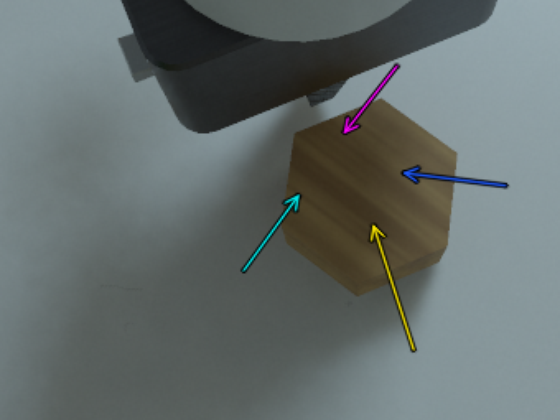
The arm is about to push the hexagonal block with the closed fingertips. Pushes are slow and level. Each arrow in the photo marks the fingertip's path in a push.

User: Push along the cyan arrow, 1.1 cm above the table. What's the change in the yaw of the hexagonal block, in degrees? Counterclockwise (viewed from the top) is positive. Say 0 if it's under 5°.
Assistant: -18

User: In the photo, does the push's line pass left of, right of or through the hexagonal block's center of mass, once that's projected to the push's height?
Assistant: Left of it

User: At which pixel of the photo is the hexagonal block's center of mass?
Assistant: [369, 199]

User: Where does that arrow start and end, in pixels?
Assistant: From [243, 270] to [298, 196]
